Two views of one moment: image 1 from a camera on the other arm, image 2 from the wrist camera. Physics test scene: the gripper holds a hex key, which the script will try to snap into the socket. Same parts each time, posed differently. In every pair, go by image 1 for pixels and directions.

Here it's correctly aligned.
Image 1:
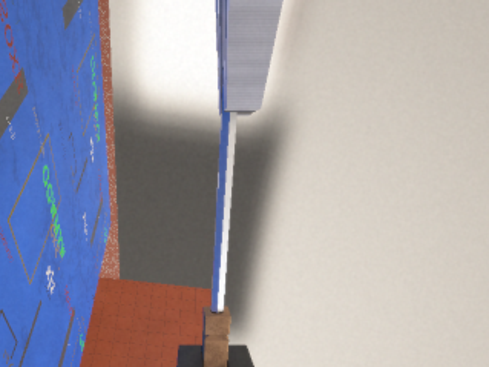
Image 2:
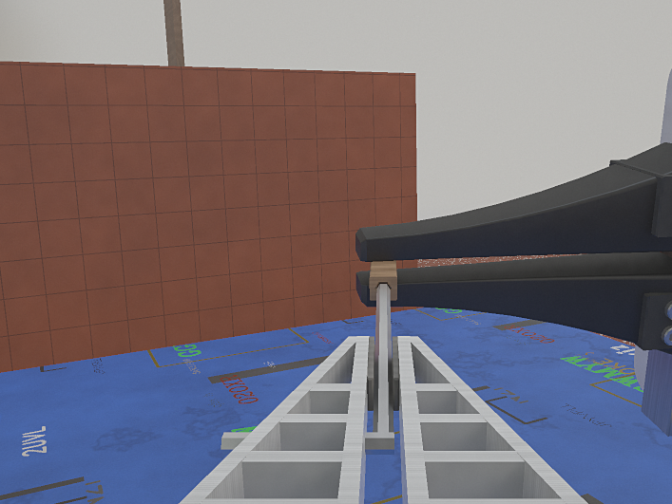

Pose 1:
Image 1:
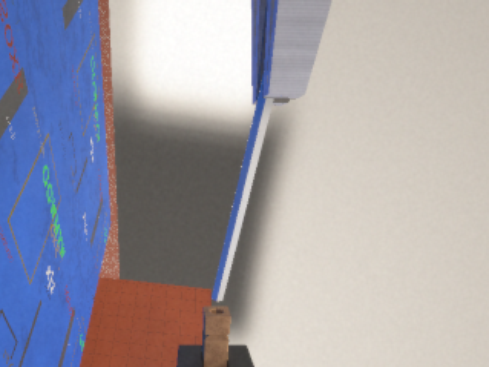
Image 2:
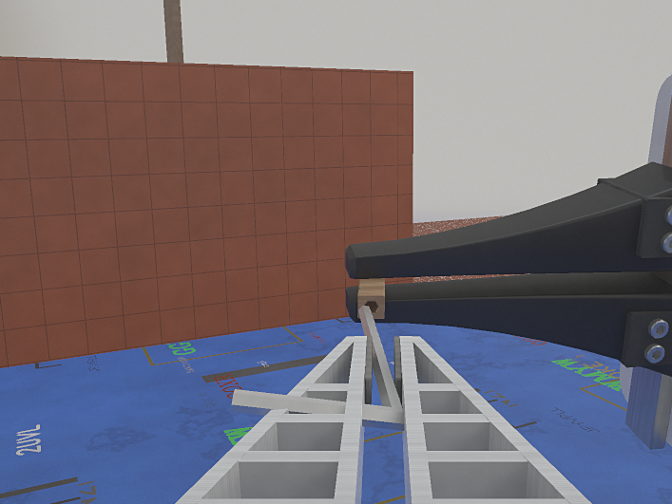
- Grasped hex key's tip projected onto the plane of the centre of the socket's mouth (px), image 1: (216, 308)
